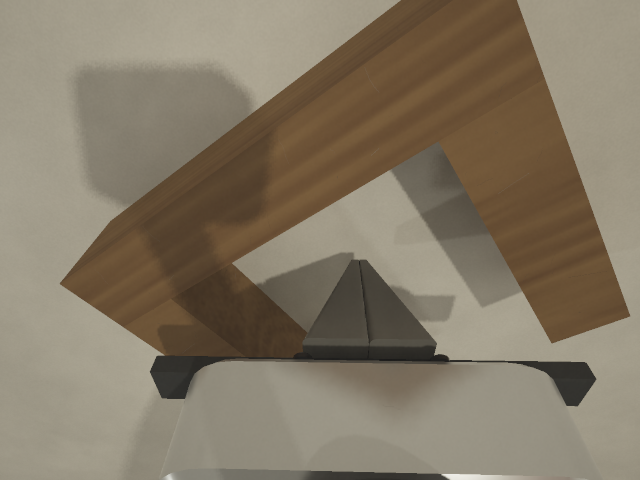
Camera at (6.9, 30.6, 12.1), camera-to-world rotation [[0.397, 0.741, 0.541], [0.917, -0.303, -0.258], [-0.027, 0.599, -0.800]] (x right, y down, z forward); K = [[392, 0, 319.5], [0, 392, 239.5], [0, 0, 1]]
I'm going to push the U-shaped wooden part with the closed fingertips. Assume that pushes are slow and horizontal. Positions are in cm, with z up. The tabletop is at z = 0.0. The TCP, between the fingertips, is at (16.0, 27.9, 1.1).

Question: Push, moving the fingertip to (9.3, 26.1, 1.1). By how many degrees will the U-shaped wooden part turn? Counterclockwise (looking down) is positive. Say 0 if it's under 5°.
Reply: 0
